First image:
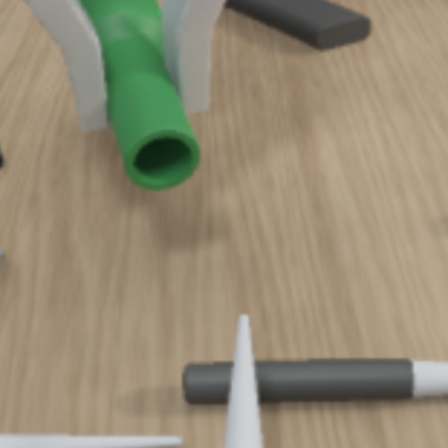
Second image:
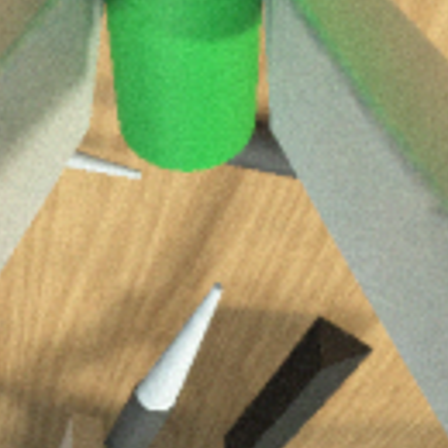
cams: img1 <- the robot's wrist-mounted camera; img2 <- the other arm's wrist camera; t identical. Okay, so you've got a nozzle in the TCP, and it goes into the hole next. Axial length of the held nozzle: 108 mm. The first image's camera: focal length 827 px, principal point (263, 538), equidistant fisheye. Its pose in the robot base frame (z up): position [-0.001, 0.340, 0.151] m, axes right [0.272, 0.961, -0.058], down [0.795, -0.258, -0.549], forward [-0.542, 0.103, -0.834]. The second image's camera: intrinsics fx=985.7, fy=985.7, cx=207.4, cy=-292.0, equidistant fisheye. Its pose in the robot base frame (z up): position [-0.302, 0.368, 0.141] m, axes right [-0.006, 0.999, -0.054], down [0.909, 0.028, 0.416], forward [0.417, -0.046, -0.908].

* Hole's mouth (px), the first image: (163, 160)
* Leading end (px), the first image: (243, 317)
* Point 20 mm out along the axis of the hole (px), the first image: (179, 206)
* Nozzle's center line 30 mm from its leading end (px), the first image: (243, 421)
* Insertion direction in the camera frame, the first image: [-0.28, -0.85, 0.44]
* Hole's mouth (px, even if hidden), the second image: (186, 116)
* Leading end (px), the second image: (218, 286)
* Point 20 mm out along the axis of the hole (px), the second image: (188, 184)
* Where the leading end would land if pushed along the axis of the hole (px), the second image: (221, 117)
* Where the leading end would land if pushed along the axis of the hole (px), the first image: (182, 156)
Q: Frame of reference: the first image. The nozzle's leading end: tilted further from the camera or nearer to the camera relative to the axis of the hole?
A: Further
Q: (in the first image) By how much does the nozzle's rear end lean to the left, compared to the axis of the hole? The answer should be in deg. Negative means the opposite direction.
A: 13
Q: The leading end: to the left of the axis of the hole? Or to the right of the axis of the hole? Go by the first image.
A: Right
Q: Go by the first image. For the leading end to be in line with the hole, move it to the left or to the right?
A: Left
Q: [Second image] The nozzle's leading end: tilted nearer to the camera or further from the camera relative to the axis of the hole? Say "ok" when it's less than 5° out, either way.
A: Further
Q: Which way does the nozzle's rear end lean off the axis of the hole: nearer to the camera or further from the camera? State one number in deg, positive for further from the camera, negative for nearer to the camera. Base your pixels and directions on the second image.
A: -7
